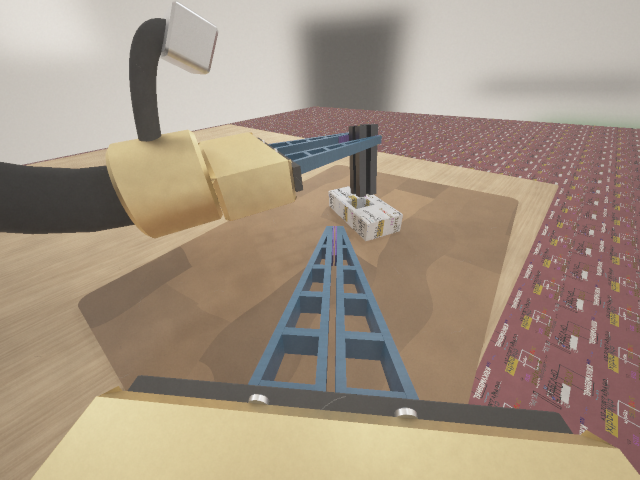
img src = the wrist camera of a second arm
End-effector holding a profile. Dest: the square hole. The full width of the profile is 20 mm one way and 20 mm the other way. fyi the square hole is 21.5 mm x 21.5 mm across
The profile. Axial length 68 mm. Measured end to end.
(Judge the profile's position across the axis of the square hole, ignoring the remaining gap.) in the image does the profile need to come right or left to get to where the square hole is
left
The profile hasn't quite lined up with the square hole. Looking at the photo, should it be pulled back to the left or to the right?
It should be pulled back to the left.
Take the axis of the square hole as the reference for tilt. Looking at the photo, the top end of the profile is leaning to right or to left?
left
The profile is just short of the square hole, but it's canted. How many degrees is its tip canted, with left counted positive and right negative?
-4°
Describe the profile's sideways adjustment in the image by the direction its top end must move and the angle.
Right, 4°
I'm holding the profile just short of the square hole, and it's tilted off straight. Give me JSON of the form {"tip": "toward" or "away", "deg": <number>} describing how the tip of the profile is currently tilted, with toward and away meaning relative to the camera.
{"tip": "toward", "deg": 7}
